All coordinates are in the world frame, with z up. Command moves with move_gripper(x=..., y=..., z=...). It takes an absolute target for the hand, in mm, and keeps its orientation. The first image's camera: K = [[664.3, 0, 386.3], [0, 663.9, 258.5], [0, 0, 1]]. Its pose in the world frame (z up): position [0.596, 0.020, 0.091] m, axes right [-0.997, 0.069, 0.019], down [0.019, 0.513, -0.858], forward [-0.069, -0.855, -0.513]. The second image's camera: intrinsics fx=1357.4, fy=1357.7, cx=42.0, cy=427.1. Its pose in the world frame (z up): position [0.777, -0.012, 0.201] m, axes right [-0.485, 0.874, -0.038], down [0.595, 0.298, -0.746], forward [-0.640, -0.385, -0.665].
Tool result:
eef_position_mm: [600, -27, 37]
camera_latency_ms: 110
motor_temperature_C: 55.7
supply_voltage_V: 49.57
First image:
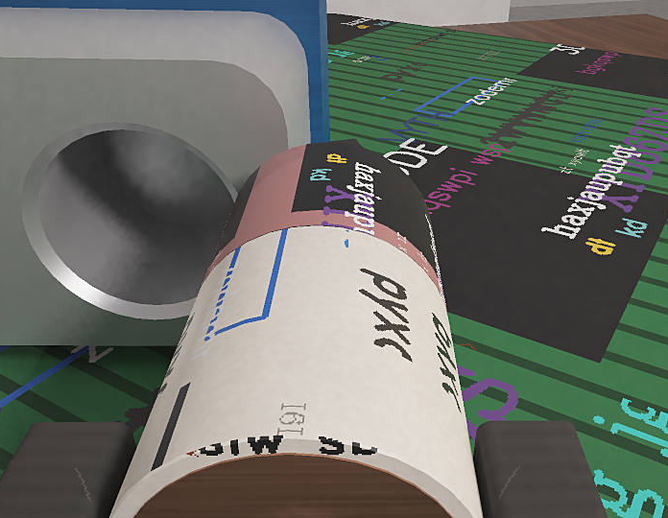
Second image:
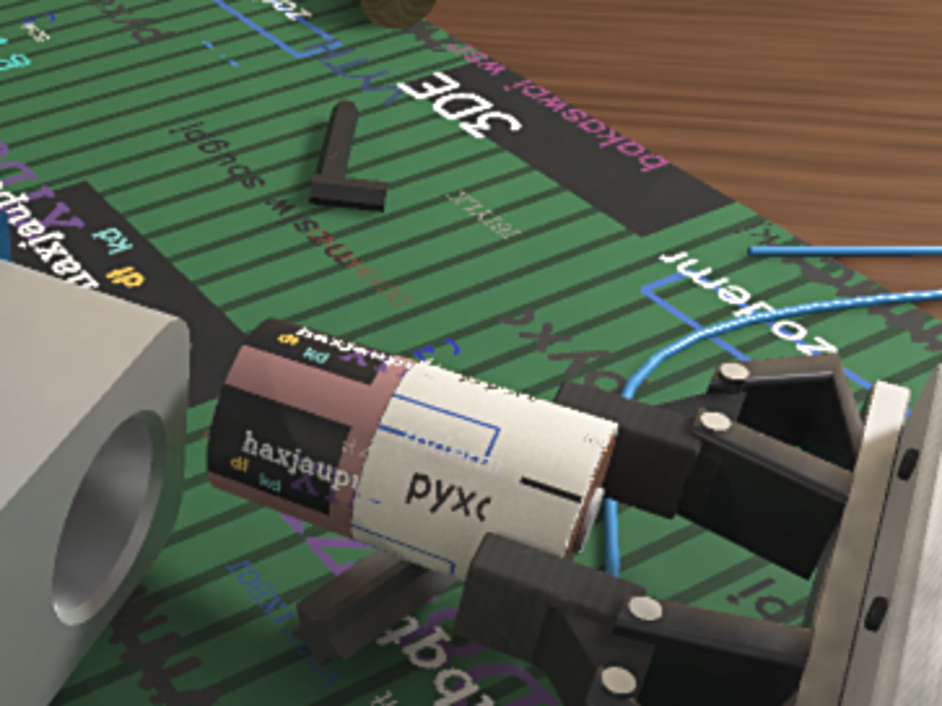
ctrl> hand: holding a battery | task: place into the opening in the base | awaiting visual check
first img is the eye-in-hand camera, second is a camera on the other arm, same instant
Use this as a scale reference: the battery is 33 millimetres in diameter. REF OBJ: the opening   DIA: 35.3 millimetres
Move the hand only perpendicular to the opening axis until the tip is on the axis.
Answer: move_gripper(x=635, y=-29, z=34)

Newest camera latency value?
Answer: 110 ms

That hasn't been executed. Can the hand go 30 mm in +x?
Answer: move_gripper(x=630, y=-27, z=37)
